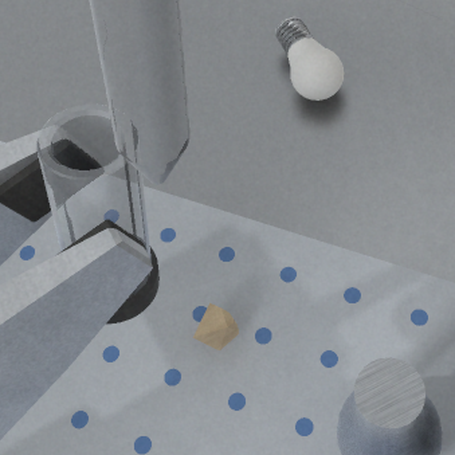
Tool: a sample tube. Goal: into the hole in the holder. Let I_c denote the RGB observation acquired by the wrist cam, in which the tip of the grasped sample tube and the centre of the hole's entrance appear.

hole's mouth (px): [87, 139]
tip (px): [157, 177]
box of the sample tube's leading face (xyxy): [149, 170, 166, 184]
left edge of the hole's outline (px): [50, 144]
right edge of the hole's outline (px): [124, 134]
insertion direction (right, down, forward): [-0.03, 0.65, 0.76]
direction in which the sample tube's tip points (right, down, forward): [0.00, 0.63, 0.78]

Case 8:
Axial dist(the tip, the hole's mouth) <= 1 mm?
no
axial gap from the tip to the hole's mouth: 21.2 mm
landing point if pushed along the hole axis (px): [164, 250]

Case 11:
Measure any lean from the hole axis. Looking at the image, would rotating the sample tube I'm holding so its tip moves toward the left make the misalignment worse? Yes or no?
No

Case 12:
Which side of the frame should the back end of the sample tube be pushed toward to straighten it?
Right

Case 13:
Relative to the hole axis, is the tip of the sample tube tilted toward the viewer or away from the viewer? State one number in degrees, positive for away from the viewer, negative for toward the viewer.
1.2

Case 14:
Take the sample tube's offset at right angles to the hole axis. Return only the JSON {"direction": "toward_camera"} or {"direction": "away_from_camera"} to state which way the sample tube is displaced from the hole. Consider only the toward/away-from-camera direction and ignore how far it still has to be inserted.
{"direction": "toward_camera"}
